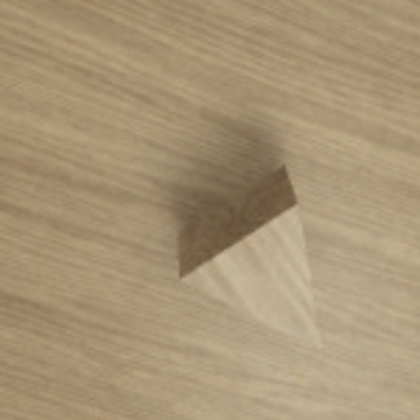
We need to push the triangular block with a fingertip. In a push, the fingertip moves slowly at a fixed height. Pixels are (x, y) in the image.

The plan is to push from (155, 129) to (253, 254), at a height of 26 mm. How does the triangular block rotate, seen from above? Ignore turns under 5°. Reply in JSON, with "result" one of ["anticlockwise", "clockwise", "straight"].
{"result": "straight"}

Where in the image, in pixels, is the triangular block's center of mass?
(261, 257)
